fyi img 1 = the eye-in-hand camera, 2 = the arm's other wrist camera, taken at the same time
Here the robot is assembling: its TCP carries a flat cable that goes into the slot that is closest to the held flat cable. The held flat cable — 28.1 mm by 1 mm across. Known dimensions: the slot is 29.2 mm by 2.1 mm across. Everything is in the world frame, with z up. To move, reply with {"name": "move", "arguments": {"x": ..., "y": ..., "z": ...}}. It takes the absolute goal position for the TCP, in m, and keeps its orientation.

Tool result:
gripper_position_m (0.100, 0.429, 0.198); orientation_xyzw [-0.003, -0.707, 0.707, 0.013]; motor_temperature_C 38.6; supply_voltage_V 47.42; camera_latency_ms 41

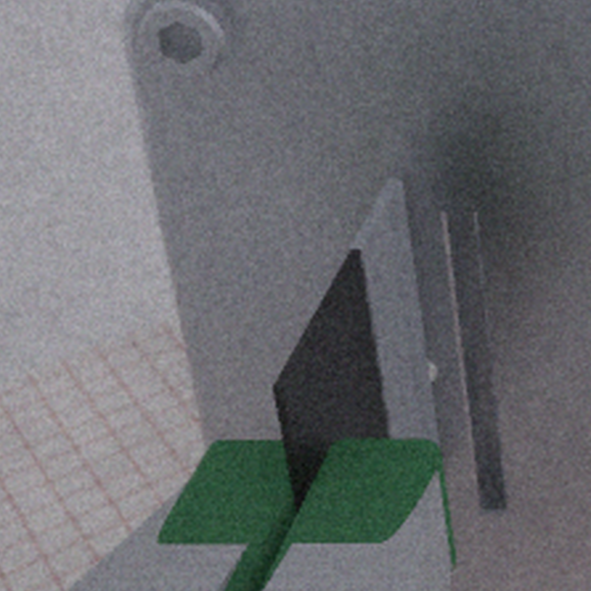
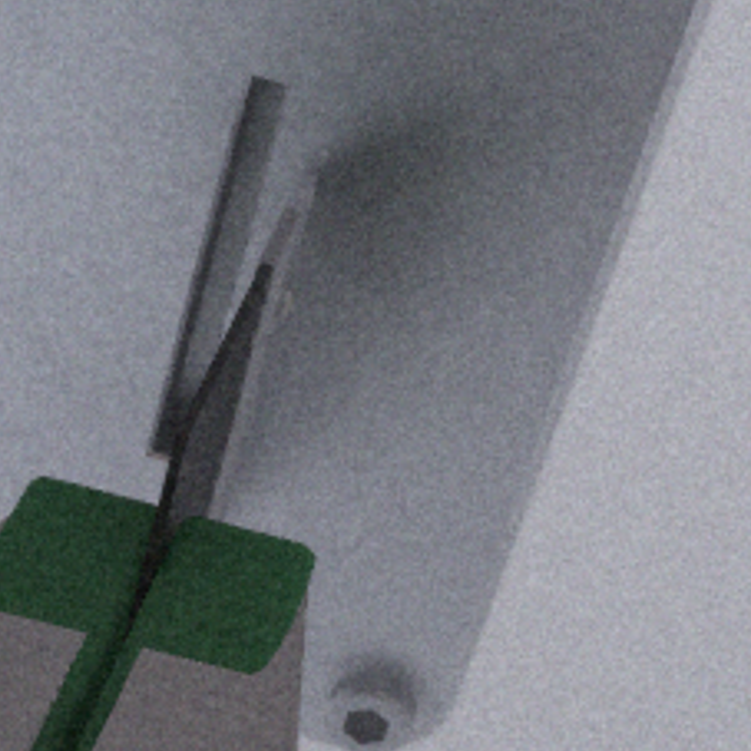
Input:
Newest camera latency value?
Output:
41 ms
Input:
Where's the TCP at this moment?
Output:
(0.100, 0.429, 0.198)
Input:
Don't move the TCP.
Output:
{"name": "move", "arguments": {"x": 0.100, "y": 0.429, "z": 0.198}}
